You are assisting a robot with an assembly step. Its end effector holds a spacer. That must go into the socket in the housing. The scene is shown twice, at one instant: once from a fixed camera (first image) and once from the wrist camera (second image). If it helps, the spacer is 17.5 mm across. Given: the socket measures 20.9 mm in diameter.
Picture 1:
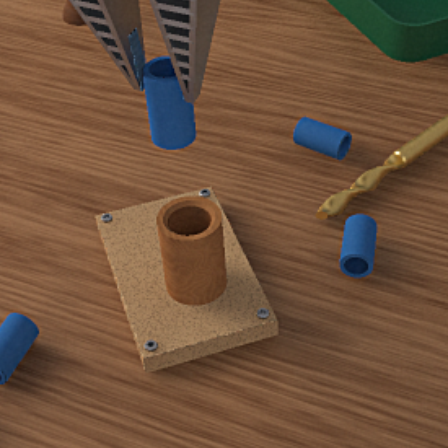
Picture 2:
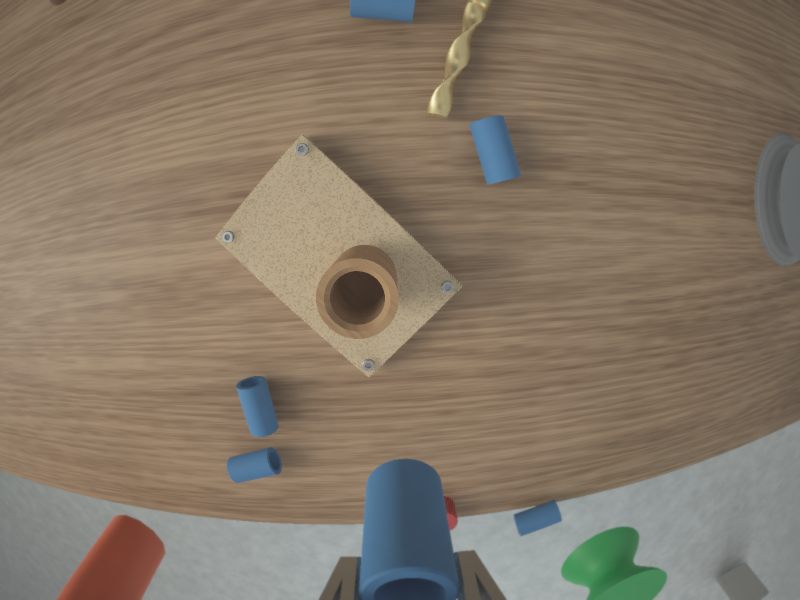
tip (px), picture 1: (173, 136)
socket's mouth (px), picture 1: (189, 217)
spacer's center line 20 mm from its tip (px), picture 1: (168, 93)
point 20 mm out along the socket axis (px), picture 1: (185, 185)
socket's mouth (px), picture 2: (356, 299)
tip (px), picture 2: (404, 487)
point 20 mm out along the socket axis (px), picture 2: (351, 314)
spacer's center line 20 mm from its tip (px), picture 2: (407, 552)
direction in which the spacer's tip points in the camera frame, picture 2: [-0.02, -0.25, 0.97]
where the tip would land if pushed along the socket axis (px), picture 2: (398, 365)
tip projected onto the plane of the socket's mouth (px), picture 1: (189, 264)
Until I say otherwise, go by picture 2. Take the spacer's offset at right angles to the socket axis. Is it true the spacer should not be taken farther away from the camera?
Yes
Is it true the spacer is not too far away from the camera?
No
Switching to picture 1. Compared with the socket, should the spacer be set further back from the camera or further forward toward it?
Further back
